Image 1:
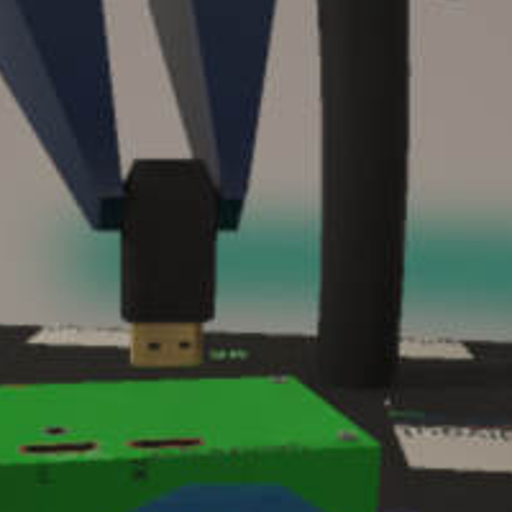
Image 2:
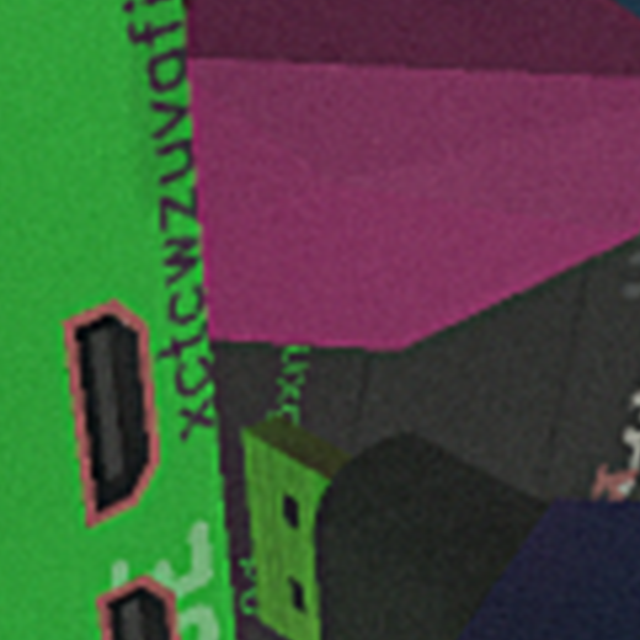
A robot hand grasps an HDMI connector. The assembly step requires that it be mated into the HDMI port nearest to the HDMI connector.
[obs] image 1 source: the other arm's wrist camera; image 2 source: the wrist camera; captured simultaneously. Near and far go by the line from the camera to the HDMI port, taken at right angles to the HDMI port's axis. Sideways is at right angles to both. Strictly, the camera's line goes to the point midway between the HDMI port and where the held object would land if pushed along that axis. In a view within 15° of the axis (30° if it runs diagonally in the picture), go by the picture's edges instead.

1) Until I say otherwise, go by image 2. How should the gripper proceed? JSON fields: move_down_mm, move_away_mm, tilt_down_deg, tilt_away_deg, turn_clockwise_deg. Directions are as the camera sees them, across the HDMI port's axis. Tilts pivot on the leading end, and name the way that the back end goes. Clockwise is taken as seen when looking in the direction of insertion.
{"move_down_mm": 0.0, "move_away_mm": 0.0, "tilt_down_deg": 0, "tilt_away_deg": 0, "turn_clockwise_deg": 0}
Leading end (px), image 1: [167, 364]
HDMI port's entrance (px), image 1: [166, 443]
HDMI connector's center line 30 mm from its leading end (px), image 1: [168, 210]
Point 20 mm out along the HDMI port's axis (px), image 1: [167, 347]
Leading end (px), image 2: [276, 511]
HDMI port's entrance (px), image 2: [114, 409]
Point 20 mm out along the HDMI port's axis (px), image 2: [313, 533]
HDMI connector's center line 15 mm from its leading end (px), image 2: [447, 613]
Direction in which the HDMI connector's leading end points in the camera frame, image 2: [-0.72, -0.20, 0.66]
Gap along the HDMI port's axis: 16.6 mm
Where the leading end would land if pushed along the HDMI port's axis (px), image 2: [114, 409]
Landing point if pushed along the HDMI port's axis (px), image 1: [166, 443]
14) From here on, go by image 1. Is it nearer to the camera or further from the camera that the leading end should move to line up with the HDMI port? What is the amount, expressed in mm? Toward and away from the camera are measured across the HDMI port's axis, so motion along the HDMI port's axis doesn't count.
0.0 mm
